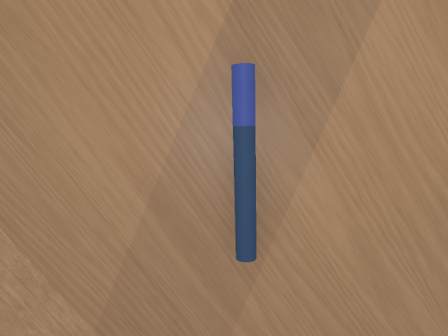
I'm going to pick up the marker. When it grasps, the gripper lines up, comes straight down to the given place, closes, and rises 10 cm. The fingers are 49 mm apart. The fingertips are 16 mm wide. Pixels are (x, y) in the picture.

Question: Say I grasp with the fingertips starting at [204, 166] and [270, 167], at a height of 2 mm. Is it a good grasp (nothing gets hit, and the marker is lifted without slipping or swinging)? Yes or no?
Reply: Yes
